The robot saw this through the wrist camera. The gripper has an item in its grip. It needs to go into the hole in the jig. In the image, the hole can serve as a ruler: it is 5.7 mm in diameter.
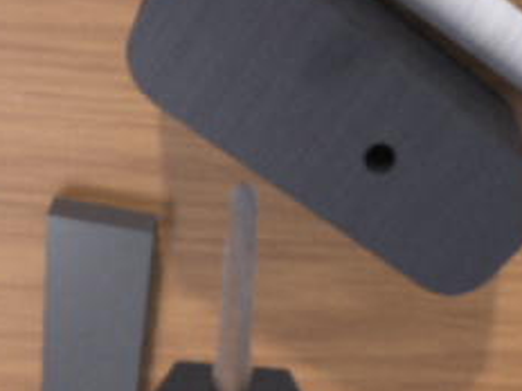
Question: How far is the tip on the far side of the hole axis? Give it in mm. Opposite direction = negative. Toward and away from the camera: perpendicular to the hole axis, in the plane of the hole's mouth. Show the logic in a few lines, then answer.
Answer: Tip at (244, 181), hole at (379, 158)
Gap along the axis ≈ 19.4 mm
Pushed straight in, it lands at (249, 131)
Its miss has a component of 30.5 px nearer to the camera
Scale that way ≈ 5.68 px/mm
Offset = 30.5 / 5.68 = 5.4 mm
Answer: -5.4
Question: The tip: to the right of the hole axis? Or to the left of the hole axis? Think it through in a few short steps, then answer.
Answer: Tip at (244, 181), hole at (379, 158)
Gap along the axis ≈ 19.4 mm
Pushed straight in, it lands at (249, 131)
Its miss has a component of 129.9 px to the left
Scale that way ≈ 5.87 px/mm
Offset = 129.9 / 5.87 = 22.1 mm
Answer: left
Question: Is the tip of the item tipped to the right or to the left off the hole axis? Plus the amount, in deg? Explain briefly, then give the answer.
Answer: Tip at (244, 181)
50 mm back along its center line: (232, 363)
If it were straight, that would be at (226, 365)
The difference has a component of 6.4 px to the right
At about 8.61 px/mm, that's 6.4 / 8.61 = 0.7 mm
Its rear end leans asin(0.7 / 50) = 1° that way, so its tip points to the left
Answer: left, 1°
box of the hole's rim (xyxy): [363, 142, 396, 174]
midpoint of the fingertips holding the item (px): (231, 384)
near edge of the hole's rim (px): (380, 142)
